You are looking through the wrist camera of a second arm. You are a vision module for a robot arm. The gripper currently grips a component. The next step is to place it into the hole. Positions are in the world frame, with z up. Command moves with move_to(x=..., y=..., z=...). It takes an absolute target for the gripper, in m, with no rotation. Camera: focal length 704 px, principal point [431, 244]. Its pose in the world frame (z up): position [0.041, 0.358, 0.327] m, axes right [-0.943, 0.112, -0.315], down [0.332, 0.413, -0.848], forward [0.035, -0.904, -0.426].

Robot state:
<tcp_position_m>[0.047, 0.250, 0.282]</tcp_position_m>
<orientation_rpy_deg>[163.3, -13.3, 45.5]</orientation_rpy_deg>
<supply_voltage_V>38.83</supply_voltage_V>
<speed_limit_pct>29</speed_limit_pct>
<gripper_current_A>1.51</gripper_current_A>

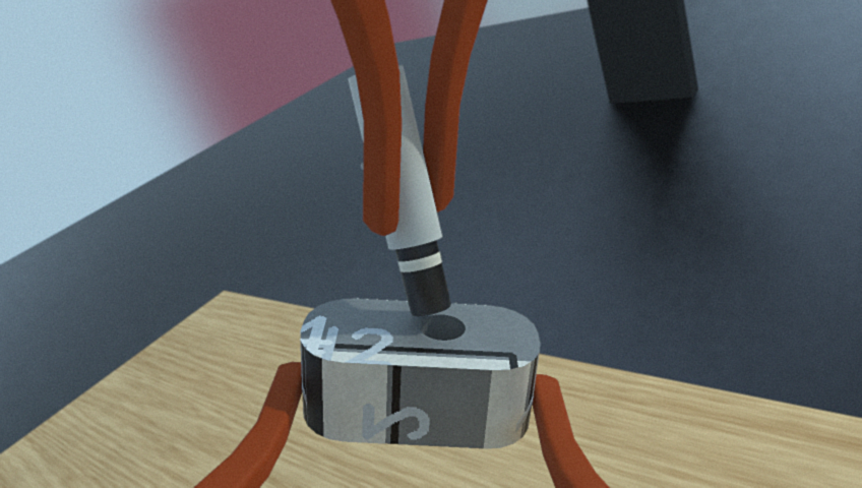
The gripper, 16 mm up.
move_to(x=0.047, y=0.250, z=0.298)
